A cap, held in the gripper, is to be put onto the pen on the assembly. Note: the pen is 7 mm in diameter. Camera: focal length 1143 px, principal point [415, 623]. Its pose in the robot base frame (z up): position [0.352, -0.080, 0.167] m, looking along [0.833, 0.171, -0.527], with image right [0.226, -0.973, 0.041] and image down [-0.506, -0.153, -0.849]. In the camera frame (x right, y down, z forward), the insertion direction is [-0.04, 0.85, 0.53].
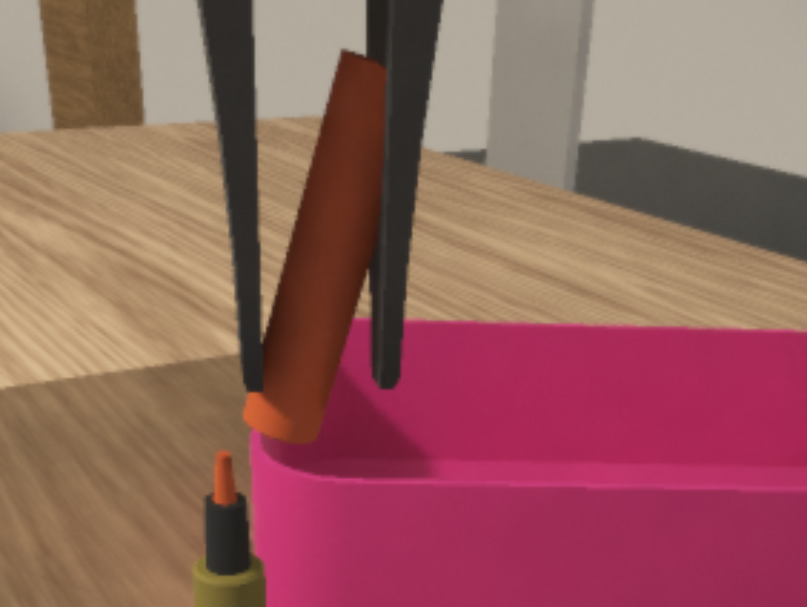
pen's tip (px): [223, 454]
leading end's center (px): [280, 427]
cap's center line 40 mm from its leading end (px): [360, 146]
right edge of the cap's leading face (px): [316, 437]
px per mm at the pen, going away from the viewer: 2.8
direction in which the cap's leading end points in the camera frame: [-0.32, 0.83, 0.45]
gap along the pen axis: 4 mm
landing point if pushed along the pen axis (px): [280, 452]

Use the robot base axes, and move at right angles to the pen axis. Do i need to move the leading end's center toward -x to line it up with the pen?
yes

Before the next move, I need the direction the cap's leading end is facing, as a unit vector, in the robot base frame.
[-0.12, 0.26, -0.96]

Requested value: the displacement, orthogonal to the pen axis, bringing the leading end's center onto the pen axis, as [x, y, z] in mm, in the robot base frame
[-3.3, 7.7, 0.0]

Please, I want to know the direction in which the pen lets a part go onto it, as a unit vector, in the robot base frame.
[0.00, 0.00, -1.00]

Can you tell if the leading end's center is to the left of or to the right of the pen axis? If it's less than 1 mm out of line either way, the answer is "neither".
right

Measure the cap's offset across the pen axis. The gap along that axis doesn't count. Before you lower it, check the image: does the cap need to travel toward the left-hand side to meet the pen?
Yes
